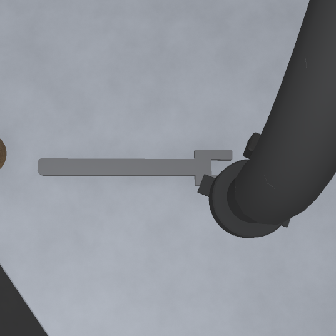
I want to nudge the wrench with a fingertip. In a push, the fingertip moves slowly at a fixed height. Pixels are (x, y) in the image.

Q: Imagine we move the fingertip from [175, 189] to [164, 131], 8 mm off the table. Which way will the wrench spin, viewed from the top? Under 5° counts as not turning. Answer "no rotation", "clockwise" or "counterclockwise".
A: counterclockwise
